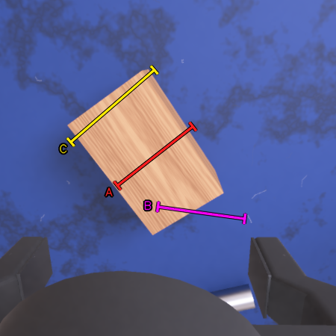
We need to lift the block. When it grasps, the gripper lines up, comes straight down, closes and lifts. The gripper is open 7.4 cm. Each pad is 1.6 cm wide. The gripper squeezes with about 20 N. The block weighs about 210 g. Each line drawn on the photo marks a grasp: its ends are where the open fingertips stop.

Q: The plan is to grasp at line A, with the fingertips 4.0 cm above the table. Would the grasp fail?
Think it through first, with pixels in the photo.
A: Open fingertips: (117, 185) and (192, 126)
Way in: clear.
The fingers overlap it by 1.4 cm from their tips.
Width at the pads: 6.4 cm
Once gripped, the pads press on it about 5° from head-on.
Weight: about 210 g
Center of mass: (150, 150), 0.3 cm horizontally from the middle of where it's gripped
The pads can hold that.
Answer: No.
